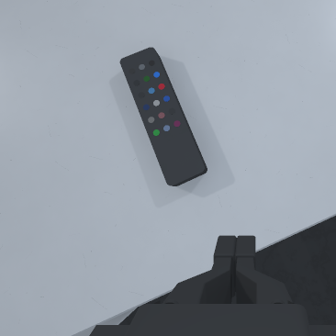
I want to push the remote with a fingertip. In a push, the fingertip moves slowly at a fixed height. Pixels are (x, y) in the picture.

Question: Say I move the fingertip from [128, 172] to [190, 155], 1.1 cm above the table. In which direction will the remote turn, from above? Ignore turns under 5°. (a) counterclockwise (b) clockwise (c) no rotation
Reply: a
